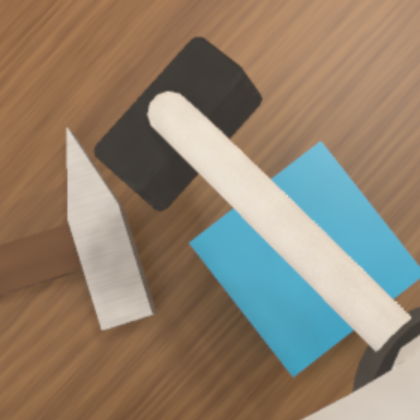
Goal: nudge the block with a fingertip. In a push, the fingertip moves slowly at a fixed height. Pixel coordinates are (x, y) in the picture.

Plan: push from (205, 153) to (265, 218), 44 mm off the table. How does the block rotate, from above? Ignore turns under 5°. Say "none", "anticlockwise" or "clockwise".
none
